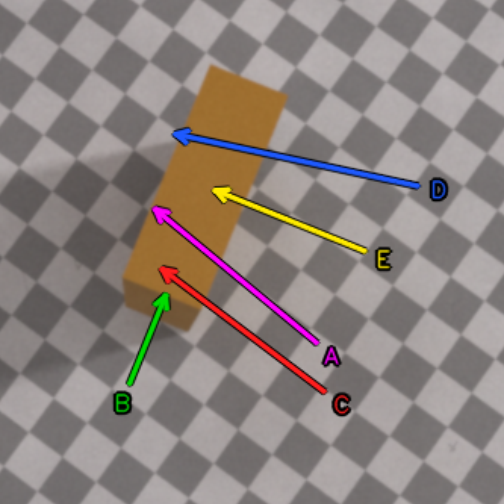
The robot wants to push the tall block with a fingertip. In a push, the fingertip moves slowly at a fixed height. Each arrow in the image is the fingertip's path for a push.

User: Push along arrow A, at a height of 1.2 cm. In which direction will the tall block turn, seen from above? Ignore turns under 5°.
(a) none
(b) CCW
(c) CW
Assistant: c
